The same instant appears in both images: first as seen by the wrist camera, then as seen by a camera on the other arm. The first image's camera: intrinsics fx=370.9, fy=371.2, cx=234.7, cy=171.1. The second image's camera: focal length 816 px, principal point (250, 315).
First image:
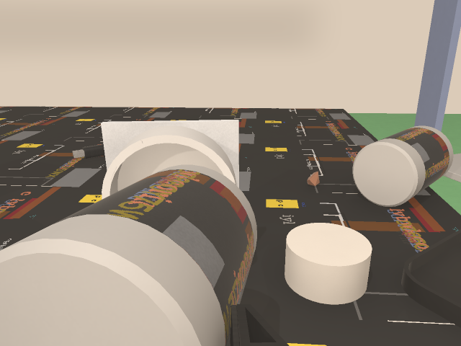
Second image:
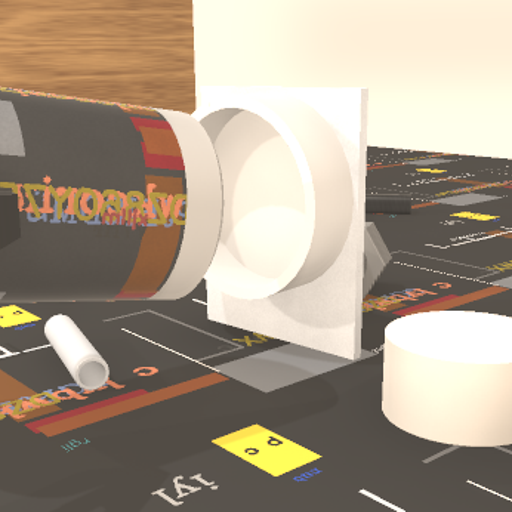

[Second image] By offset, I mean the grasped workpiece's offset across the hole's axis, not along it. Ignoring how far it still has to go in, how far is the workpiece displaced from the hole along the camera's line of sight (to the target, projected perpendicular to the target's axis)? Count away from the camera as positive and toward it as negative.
-14 mm

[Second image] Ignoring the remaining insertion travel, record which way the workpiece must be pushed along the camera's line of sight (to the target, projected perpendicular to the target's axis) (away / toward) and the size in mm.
Away, 14 mm

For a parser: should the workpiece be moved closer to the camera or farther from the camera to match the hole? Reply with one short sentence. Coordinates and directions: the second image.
It should be moved farther from the camera.

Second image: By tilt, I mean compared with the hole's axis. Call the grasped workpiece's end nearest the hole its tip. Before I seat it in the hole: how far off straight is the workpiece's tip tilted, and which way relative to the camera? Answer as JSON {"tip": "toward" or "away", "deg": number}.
{"tip": "toward", "deg": 10}

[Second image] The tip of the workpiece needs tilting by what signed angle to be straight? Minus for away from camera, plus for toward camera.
-10°

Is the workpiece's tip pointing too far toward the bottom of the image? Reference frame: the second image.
Yes

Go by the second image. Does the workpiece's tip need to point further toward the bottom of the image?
No

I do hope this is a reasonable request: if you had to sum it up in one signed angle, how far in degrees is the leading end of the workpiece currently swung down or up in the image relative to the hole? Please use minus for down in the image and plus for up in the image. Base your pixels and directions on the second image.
-12°

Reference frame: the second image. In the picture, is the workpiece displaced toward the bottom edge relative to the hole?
No

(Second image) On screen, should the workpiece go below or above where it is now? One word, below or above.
below
